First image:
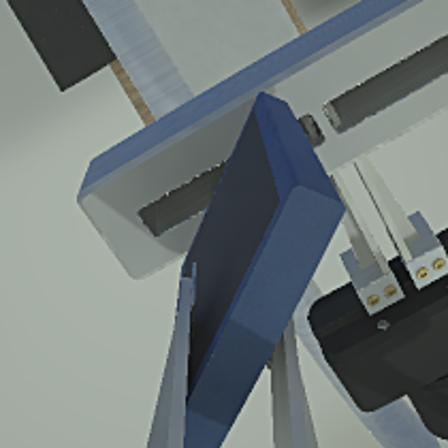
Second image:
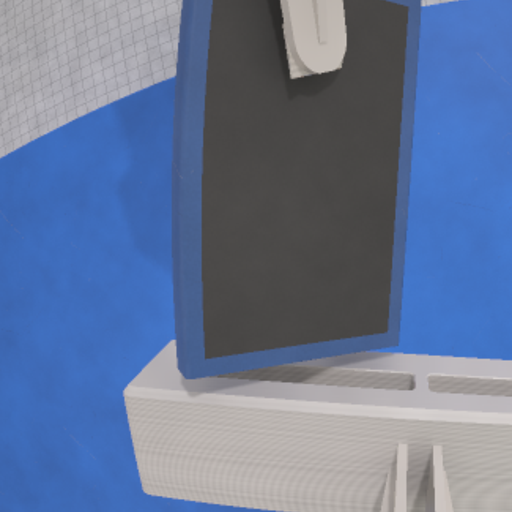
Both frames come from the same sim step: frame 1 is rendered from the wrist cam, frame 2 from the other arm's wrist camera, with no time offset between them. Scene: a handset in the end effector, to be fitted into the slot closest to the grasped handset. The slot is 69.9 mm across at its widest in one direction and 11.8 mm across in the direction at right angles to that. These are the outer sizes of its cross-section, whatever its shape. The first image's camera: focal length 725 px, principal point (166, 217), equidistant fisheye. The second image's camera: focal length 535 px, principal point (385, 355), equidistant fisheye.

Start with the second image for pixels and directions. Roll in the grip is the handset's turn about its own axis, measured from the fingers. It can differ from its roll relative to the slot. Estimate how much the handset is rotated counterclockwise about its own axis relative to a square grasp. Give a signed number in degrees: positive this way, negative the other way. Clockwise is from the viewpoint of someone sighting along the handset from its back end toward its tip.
-20
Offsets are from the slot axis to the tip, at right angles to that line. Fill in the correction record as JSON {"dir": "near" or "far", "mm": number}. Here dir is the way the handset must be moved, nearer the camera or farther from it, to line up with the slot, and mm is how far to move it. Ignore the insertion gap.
{"dir": "far", "mm": 2}
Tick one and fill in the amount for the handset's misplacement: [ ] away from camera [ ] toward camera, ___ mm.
Toward camera, 2 mm
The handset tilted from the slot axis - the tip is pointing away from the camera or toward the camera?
Toward
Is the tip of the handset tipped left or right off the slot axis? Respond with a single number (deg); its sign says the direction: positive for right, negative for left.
-1
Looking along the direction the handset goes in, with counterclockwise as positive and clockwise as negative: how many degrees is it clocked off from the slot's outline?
36°
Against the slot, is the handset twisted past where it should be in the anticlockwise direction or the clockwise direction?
anticlockwise
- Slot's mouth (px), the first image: (230, 176)
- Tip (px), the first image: (233, 189)
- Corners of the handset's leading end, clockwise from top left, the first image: (259, 90), (290, 103), (208, 281), (179, 269)
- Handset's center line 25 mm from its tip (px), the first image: (235, 212)
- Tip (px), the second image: (295, 355)
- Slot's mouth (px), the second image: (298, 373)
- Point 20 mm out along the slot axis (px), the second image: (298, 310)
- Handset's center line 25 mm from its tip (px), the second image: (296, 271)
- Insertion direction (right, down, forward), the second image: [-0.06, 0.91, 0.40]
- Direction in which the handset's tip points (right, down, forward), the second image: [-0.06, 0.94, 0.33]
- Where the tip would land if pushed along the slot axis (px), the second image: (295, 376)
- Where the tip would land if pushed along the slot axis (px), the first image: (232, 182)
